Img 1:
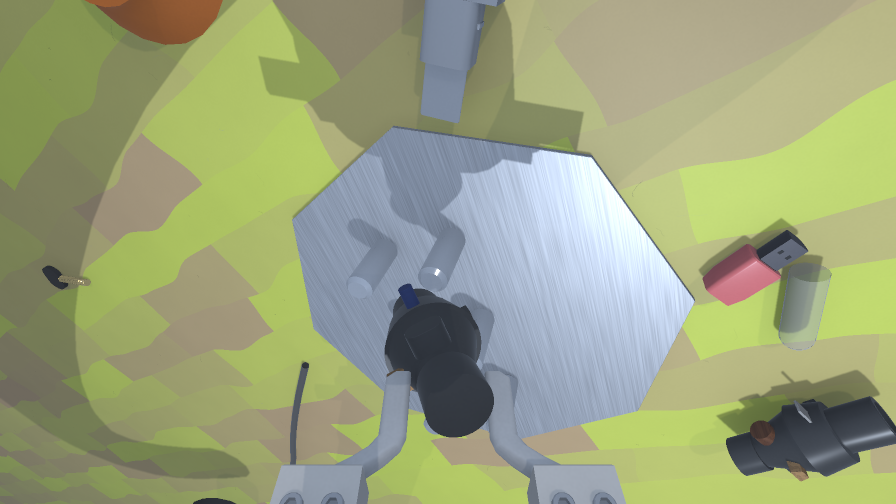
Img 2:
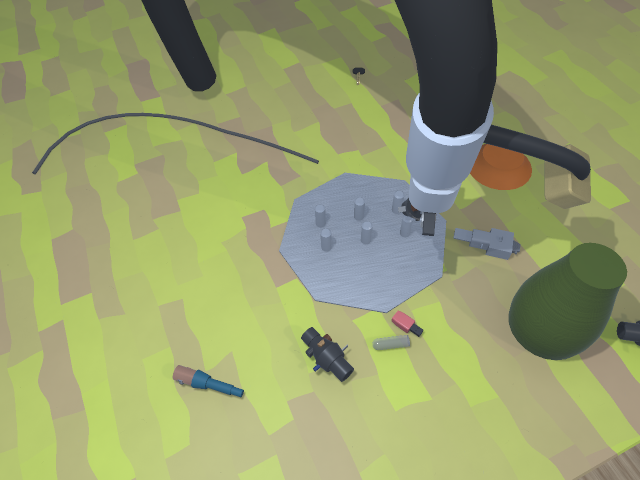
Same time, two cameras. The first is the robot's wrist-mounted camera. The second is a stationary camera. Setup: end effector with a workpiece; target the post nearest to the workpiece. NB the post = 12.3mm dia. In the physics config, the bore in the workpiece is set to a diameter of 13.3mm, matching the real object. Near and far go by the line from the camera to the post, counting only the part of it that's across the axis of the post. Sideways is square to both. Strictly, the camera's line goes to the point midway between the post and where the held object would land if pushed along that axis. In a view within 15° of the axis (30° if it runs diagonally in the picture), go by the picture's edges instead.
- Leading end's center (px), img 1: [417, 311]
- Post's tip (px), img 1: [431, 282]
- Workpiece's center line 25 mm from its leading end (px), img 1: [430, 341]
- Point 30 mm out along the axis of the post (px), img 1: [404, 336]
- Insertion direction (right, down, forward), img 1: [0.27, -0.56, 0.78]
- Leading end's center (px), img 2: [408, 208]
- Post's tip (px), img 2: [408, 217]
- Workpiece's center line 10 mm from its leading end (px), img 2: [412, 207]
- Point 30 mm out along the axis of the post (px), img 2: [411, 200]
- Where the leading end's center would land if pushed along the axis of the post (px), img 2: [406, 216]
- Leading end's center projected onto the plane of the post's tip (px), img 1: [429, 284]

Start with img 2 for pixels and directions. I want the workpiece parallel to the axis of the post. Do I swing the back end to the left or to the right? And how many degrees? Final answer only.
23 degrees left

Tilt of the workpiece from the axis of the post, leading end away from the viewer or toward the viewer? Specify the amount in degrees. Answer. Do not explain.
28 degrees away

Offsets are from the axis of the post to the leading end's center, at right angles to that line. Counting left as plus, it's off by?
2 mm

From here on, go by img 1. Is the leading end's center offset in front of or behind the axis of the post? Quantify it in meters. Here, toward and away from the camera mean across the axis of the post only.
0.002 m behind

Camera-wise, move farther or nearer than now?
Nearer
